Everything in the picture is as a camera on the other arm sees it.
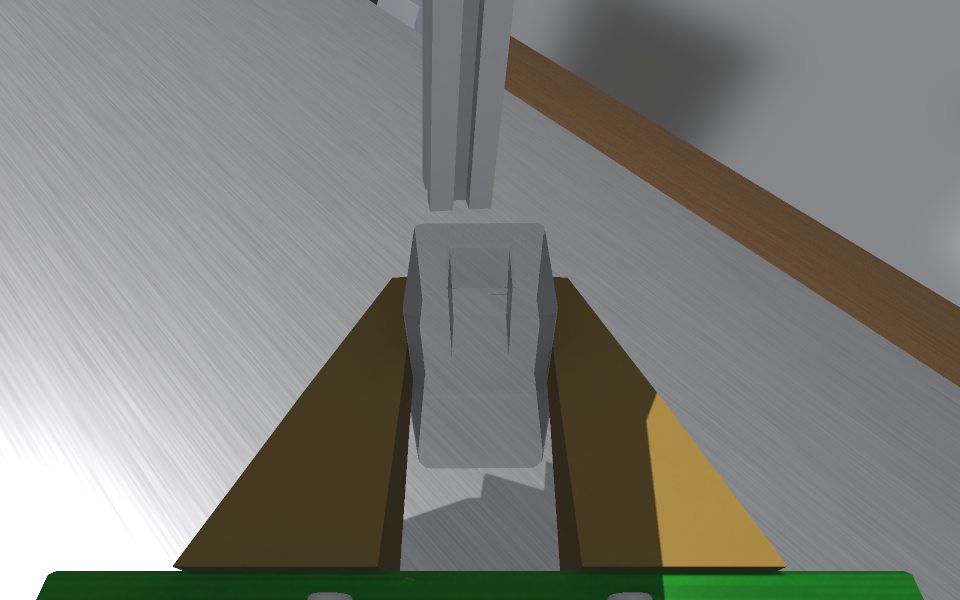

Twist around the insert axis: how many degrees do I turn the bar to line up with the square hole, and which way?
11°, clockwise
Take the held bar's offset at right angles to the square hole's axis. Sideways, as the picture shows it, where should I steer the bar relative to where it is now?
Further right
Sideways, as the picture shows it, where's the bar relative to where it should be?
Too far left
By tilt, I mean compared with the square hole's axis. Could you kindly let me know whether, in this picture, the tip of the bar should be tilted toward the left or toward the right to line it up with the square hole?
The tip should be tilted toward the right.
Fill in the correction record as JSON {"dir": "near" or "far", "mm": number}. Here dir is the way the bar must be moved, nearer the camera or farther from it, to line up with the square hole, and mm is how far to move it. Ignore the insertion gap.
{"dir": "near", "mm": 0.8}
